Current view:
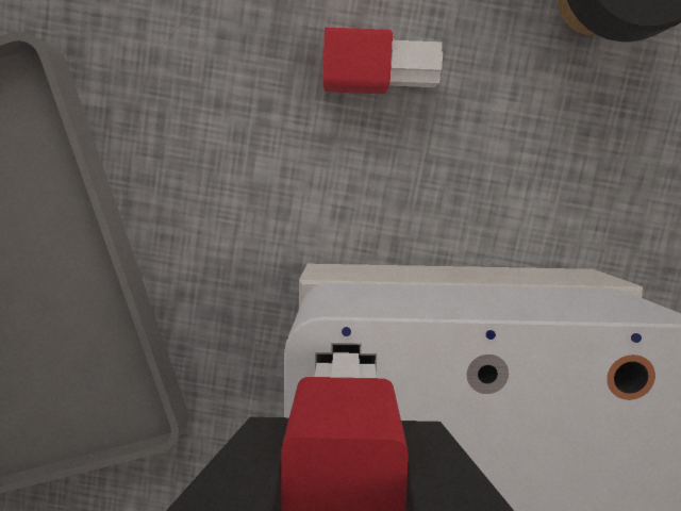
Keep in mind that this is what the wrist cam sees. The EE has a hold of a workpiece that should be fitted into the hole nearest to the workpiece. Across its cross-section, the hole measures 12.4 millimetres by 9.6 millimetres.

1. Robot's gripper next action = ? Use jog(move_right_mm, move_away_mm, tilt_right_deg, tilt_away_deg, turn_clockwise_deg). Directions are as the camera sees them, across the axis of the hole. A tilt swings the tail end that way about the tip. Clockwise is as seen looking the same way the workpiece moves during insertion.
jog(0.0, 0.3, 0, 0, 0)
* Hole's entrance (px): (345, 371)
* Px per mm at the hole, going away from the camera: 4.5
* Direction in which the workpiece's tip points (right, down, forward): [0.02, -0.15, 0.99]
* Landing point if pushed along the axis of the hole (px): (345, 369)
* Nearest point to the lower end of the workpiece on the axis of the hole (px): (345, 380)
